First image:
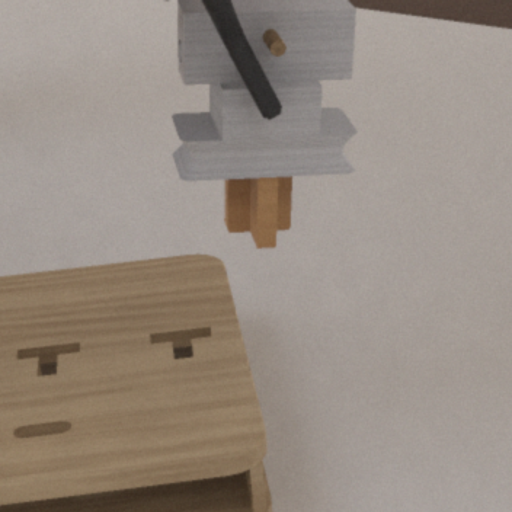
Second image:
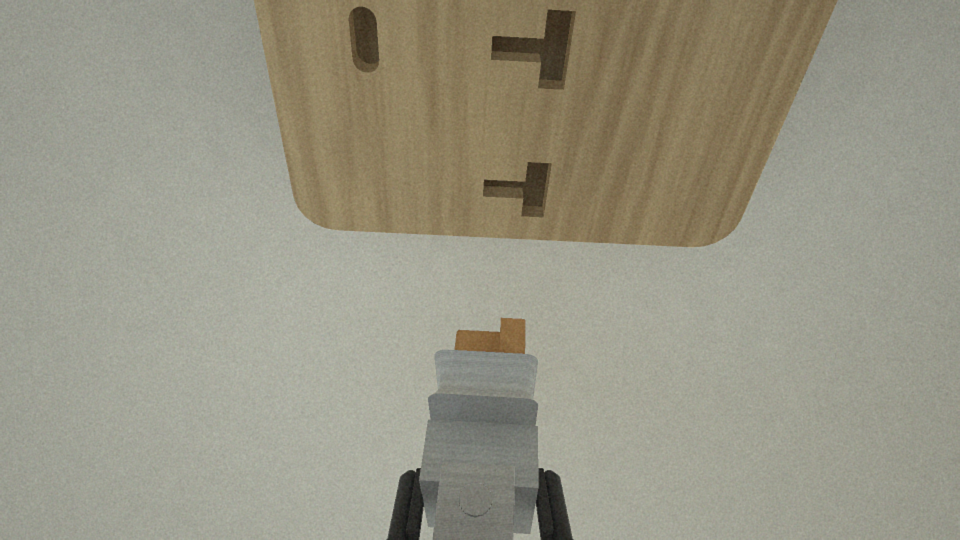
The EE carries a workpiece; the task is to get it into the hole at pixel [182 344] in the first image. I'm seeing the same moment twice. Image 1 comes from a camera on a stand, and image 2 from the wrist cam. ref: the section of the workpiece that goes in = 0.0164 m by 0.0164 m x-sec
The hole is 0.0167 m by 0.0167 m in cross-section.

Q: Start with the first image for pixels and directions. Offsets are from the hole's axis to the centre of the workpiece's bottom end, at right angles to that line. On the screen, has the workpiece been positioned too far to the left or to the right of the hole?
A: It has been positioned too far to the right.
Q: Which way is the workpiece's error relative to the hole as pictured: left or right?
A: Right
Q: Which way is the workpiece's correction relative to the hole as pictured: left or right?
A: Left
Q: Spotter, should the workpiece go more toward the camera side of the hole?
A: No
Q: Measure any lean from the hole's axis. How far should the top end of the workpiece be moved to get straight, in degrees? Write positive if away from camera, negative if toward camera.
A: +3°
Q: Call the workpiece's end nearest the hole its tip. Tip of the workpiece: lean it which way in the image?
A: Right
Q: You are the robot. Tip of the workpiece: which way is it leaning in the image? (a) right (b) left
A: b
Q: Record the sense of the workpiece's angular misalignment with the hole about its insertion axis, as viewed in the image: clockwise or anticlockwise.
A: anticlockwise
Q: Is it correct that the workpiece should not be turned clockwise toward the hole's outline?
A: No
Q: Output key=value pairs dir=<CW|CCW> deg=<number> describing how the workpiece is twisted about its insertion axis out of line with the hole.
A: dir=CCW deg=3
